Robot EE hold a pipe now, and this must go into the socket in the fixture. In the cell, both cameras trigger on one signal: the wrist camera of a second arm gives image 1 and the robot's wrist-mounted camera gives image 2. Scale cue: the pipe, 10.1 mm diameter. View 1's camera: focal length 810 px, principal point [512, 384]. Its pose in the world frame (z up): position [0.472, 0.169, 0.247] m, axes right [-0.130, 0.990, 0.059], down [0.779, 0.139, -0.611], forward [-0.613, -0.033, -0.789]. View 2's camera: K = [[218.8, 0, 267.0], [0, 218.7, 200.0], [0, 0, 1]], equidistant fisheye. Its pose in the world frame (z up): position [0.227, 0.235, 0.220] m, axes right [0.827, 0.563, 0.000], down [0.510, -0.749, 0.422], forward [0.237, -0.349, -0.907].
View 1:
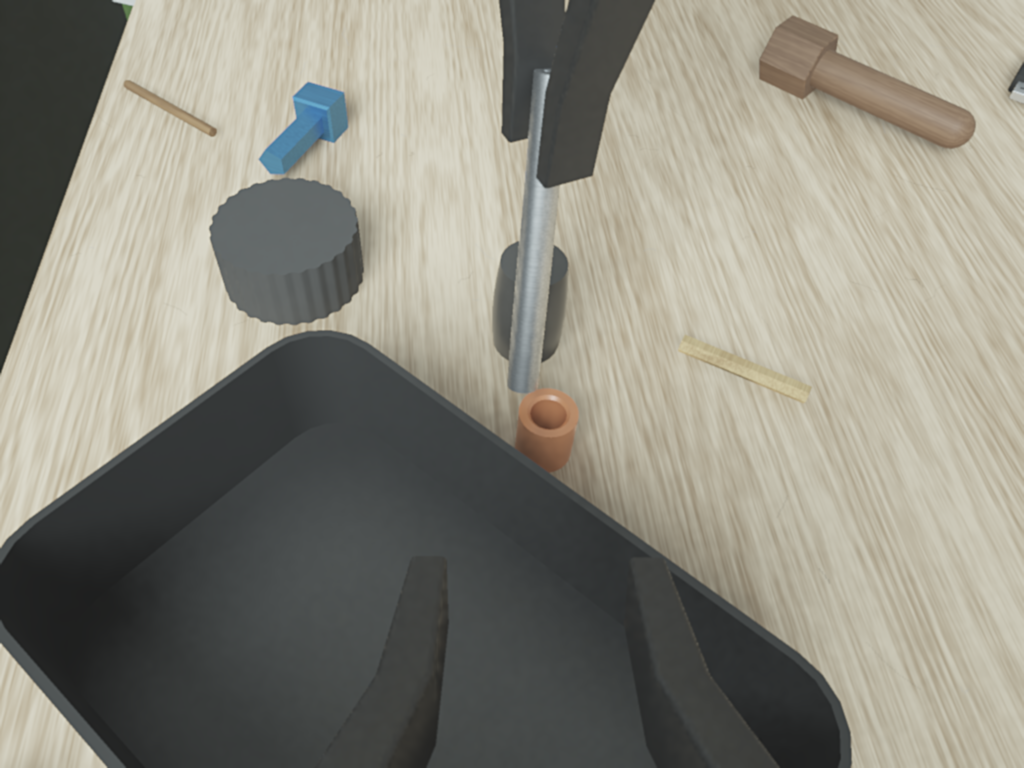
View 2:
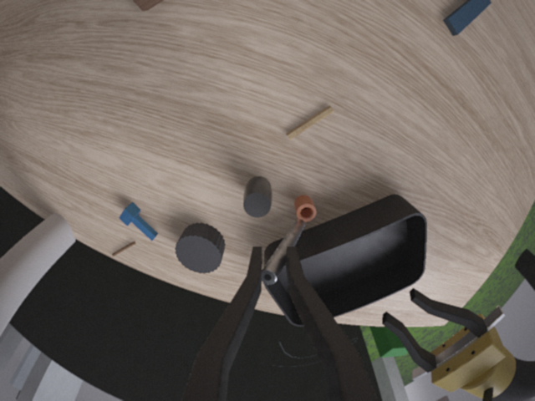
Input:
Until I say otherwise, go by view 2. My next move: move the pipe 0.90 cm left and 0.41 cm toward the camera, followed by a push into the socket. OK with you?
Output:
Not yet. That move goes the wrong way. Swing the pipe's tail end 14° right and 17° away from the camera, pivoting on its tip. Shift the pipe 0.90 cm right and 0.41 cm toward the camera. Then slide it straight in.
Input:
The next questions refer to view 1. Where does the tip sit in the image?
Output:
[522, 385]
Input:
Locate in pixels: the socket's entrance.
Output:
[548, 412]
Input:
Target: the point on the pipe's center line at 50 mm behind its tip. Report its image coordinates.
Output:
[536, 237]
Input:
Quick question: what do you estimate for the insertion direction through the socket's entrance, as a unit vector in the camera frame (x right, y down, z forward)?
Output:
[-0.06, 0.61, 0.79]
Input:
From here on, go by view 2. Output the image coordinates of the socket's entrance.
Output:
[306, 213]
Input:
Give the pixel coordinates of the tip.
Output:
[299, 223]
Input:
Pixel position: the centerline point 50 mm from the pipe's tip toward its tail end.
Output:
[287, 245]
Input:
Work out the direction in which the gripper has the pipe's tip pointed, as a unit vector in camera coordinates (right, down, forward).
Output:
[0.32, -0.22, 0.92]
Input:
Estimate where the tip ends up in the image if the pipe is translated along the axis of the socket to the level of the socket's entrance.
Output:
[298, 219]
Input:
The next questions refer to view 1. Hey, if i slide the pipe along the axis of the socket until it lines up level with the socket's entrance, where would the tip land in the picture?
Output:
[520, 402]
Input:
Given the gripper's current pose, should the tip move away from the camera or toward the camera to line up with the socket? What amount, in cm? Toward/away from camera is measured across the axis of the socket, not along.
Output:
toward, 0.23 cm
